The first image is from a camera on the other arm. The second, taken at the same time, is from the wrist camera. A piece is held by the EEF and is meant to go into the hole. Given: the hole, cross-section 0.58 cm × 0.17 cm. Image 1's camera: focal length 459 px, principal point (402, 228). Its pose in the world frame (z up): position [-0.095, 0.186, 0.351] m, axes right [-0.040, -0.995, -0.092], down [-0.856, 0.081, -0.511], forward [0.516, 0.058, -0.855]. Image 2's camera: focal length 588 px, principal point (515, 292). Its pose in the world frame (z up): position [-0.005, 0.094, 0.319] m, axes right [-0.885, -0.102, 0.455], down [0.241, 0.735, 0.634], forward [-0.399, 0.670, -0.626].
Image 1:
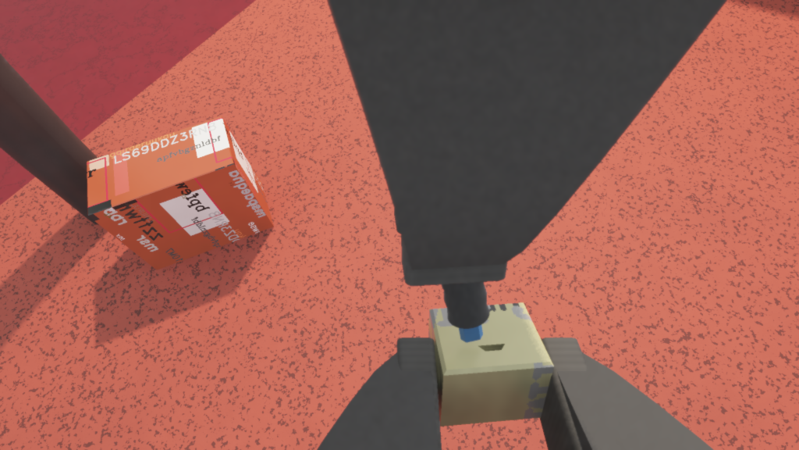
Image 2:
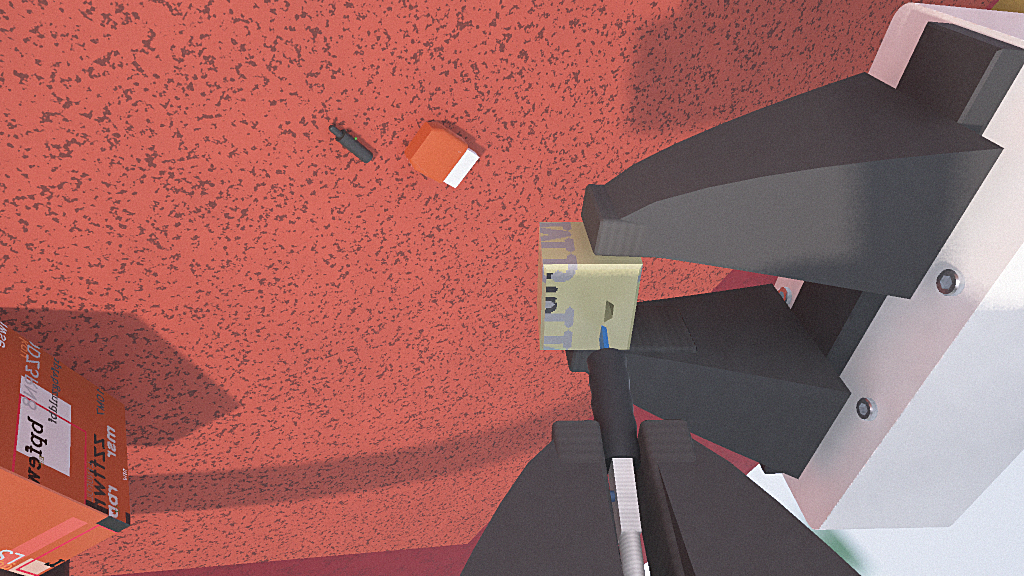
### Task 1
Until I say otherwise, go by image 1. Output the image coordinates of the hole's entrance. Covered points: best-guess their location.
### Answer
(492, 347)
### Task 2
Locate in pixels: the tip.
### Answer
(472, 339)
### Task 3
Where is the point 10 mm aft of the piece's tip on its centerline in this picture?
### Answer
(466, 303)
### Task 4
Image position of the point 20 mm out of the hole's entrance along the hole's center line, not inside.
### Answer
(502, 269)
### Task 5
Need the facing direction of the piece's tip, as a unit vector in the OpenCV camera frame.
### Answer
[0.20, 0.83, 0.53]
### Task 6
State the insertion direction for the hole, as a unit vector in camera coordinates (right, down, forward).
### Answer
[0.01, 0.85, 0.53]
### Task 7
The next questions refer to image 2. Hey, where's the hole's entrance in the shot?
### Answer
(609, 311)
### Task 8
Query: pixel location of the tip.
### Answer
(602, 331)
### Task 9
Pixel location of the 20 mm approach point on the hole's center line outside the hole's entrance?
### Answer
(624, 383)
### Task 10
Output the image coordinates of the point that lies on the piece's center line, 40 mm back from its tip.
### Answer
(628, 531)
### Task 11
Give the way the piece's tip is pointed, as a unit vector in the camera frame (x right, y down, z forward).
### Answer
[0.00, -0.75, 0.67]
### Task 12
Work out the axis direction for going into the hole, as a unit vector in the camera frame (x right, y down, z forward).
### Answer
[-0.01, -0.60, 0.80]
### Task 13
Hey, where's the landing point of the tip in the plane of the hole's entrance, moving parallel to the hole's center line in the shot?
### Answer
(601, 326)
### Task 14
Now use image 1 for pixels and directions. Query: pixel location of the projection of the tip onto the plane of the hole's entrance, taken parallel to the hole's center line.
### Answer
(472, 345)
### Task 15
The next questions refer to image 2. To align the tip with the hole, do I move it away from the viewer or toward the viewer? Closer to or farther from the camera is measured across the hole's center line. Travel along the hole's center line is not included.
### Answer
toward
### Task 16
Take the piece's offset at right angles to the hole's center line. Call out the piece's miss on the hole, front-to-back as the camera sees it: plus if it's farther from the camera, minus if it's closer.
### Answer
+3.6 mm
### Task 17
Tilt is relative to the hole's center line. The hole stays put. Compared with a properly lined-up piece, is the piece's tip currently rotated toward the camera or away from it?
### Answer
The tip is rotated 11° toward the camera.
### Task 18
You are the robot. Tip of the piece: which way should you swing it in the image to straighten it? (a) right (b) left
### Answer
b
